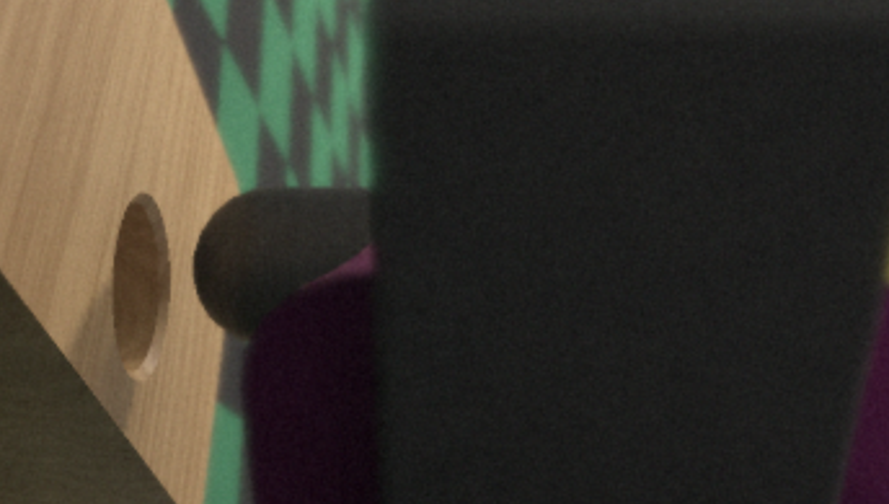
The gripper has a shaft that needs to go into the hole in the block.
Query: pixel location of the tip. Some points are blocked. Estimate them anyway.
(195, 264)
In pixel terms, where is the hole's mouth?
(143, 285)
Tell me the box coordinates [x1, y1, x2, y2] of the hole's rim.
[115, 202, 167, 371]
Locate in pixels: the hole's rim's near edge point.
(115, 287)
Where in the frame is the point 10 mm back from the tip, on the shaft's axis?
(295, 264)
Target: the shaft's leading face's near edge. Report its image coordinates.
(192, 264)
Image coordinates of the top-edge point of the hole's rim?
(144, 201)
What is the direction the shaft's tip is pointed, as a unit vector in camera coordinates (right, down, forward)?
[-1.00, 0.00, 0.00]
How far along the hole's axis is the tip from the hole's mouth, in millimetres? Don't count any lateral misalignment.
5 mm
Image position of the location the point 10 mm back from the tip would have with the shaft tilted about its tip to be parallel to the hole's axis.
(294, 259)
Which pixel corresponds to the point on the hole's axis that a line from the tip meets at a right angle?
(192, 282)
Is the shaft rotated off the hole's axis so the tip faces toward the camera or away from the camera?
toward
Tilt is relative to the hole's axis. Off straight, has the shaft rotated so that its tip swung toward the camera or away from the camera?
Toward the camera
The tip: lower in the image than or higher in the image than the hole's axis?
higher
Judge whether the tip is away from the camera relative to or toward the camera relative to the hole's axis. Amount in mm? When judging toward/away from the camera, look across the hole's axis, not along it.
1 mm away
